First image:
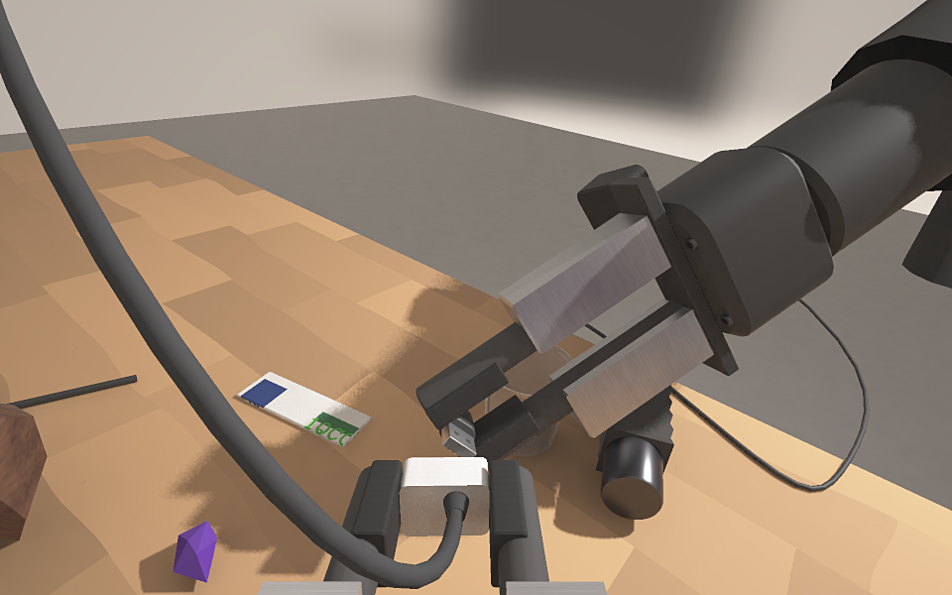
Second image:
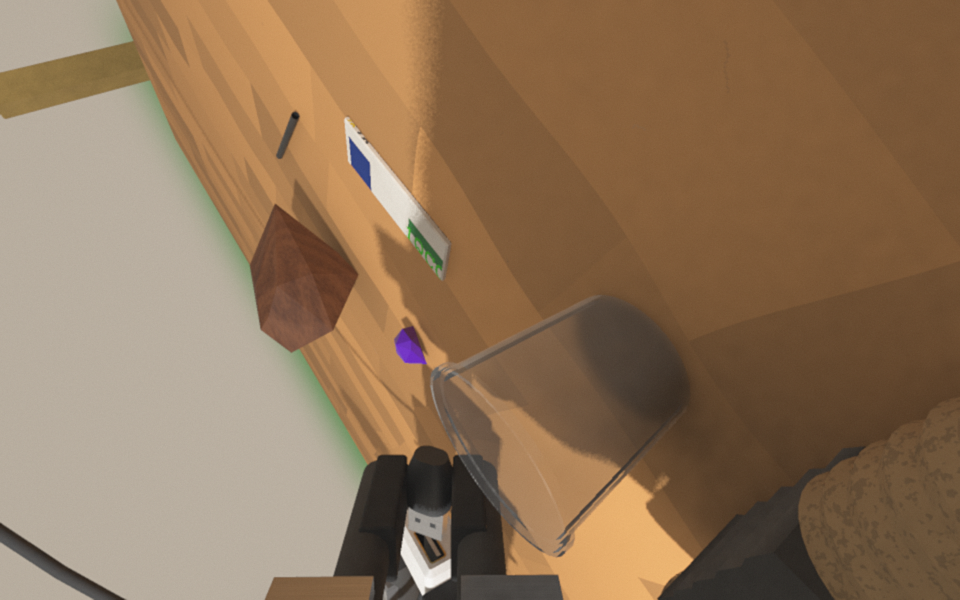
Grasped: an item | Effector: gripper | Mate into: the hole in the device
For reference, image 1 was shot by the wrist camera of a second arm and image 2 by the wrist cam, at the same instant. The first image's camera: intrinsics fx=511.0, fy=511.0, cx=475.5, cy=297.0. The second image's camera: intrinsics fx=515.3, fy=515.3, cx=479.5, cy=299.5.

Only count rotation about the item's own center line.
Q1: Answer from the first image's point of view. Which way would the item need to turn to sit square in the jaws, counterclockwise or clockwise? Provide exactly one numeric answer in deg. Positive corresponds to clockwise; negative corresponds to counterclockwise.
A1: 21.3
